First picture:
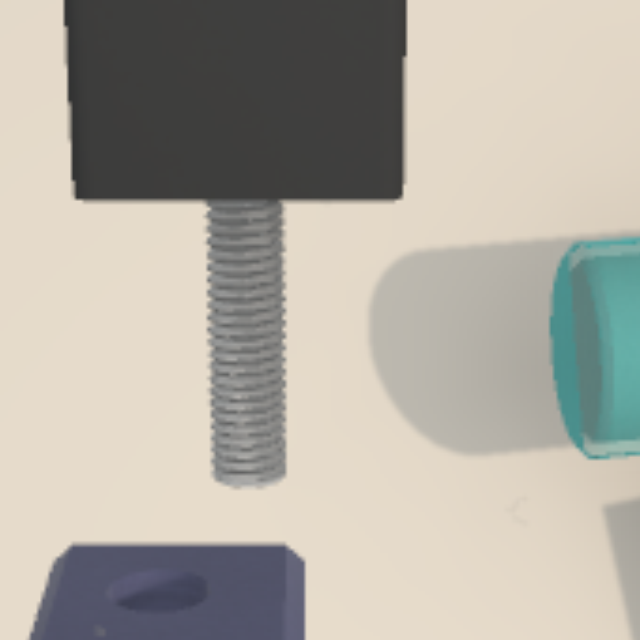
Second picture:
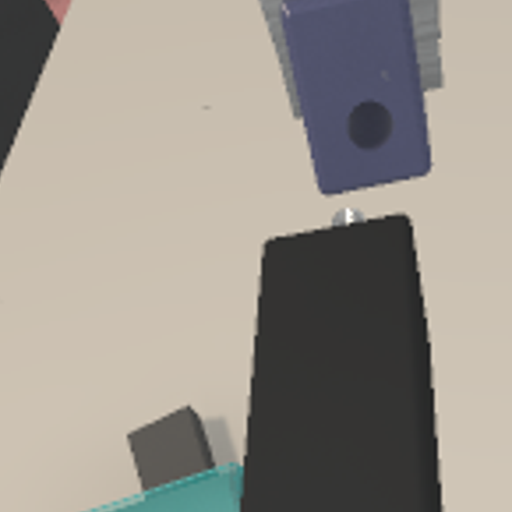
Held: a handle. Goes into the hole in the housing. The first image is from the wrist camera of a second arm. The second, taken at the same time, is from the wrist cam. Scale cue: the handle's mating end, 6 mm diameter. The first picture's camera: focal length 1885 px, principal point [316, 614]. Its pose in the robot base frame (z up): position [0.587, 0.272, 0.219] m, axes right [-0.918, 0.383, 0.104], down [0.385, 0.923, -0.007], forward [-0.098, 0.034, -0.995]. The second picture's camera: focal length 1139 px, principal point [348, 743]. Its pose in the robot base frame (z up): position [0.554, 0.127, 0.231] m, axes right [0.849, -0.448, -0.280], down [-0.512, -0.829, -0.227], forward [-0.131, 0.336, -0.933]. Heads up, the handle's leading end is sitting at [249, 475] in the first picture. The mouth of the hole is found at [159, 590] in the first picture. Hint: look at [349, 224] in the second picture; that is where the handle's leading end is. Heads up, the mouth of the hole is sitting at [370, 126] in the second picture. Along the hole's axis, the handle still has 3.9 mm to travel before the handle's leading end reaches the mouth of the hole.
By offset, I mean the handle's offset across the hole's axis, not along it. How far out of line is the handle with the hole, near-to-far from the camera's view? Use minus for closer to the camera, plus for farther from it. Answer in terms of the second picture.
+14.0 mm
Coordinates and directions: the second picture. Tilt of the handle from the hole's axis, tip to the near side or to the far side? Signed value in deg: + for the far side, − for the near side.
0
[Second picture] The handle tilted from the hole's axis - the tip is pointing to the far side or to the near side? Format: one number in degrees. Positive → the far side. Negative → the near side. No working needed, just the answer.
0
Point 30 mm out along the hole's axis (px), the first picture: [143, 176]
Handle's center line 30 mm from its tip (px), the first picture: [242, 81]
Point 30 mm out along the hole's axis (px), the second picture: [372, 212]
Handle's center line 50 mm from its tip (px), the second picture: [349, 391]
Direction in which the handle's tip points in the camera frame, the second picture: [0.00, -0.76, 0.65]
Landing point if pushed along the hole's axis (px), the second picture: [349, 213]
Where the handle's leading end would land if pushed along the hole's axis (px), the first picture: [249, 522]
